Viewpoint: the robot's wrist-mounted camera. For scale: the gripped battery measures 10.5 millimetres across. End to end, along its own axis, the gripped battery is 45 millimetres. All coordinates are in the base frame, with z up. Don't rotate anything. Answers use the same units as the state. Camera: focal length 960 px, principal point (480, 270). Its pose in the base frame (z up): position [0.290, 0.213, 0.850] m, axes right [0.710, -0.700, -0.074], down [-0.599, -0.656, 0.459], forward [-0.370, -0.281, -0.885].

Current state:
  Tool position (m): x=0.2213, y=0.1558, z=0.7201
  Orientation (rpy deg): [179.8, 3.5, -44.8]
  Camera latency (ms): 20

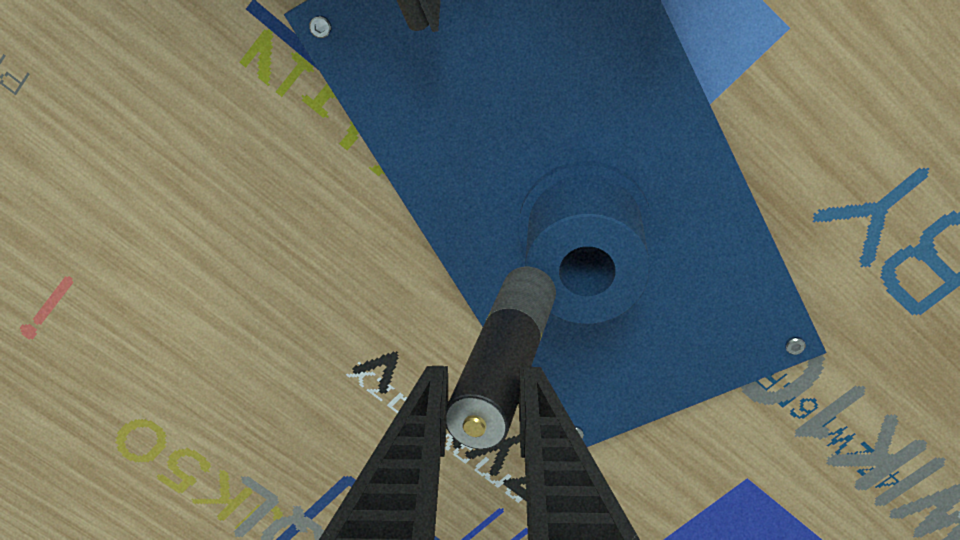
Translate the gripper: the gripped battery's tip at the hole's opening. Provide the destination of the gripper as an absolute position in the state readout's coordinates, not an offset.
x=0.2314, y=0.1503, z=0.7177

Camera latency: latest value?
20 ms
